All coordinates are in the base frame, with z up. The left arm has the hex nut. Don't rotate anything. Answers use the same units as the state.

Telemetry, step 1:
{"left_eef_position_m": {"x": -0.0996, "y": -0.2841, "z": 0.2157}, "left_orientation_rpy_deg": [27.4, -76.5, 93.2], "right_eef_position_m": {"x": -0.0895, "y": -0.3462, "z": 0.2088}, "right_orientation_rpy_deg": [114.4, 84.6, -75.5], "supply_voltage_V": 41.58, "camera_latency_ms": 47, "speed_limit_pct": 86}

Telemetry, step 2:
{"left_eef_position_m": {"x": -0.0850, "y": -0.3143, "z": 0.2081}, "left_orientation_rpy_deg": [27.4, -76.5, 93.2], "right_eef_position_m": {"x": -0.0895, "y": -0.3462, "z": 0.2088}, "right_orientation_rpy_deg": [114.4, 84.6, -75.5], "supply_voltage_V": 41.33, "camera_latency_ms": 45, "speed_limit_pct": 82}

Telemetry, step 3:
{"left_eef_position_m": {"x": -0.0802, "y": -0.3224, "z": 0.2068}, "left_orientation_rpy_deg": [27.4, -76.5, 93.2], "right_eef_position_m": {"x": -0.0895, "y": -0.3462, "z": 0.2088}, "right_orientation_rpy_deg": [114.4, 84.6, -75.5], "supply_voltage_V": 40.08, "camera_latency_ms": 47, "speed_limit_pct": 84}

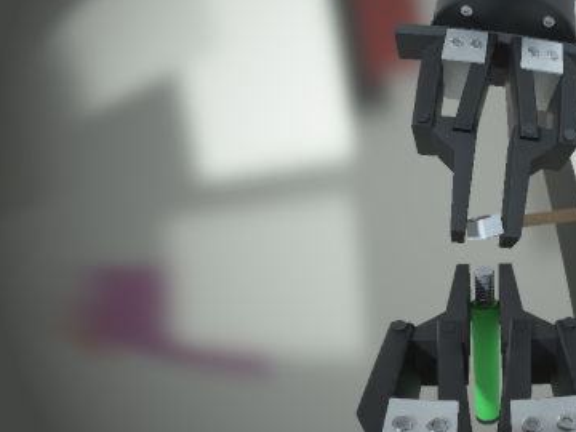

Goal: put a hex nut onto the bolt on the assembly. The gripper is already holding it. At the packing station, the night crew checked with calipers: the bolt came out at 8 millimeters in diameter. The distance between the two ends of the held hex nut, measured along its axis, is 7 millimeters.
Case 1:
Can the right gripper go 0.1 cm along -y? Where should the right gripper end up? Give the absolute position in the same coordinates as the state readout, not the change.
{"x": -0.0895, "y": -0.3472, "z": 0.2088}
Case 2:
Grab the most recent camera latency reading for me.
47 ms
